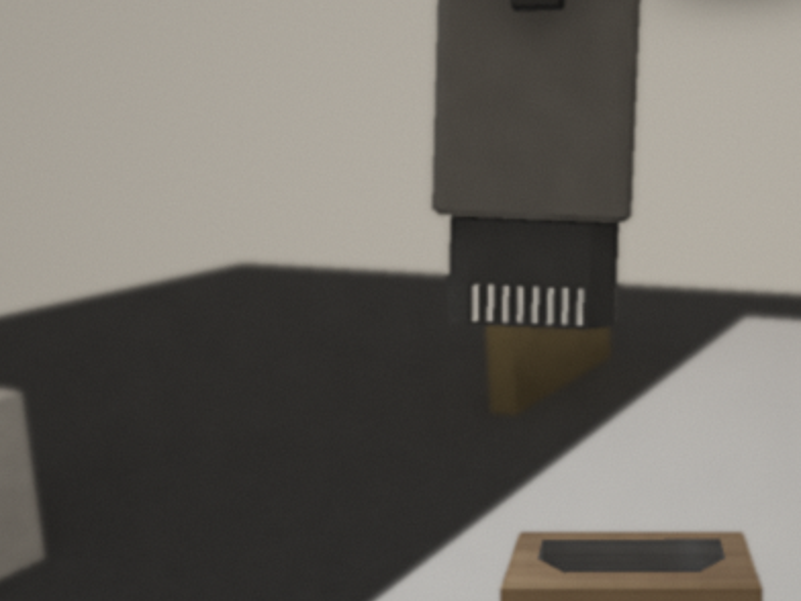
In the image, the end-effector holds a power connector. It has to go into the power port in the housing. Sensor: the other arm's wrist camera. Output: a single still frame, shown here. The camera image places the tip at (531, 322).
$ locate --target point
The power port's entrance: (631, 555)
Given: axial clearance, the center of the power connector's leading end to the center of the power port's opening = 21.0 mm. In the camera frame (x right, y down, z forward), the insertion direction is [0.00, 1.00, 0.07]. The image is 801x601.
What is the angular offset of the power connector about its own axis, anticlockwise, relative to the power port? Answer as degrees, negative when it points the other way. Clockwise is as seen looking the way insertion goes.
-1

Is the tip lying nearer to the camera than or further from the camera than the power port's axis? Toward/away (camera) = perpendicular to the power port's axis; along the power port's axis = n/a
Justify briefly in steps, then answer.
Tip at (531, 322), power port at (631, 555)
Gap along the axis ≈ 21.0 mm
Pushed straight in, it lands at (533, 524)
Its miss has a component of 33.2 px further from the camera
Scale that way ≈ 3.44 px/mm
Offset = 33.2 / 3.44 = 9.7 mm
=> further

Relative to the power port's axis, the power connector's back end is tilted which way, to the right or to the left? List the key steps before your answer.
Tip at (531, 322)
20 mm back along its center line: (538, 125)
If it were straight, that would be at (530, 125)
The difference has a component of 8.5 px to the right
At about 9.99 px/mm, that's 8.5 / 9.99 = 0.9 mm
Its back end leans asin(0.9 / 20) = 3° that way, so its tip points to the left
=> right
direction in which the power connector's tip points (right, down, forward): [-0.04, 1.00, 0.07]
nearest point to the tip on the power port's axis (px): (631, 334)
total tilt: 2°
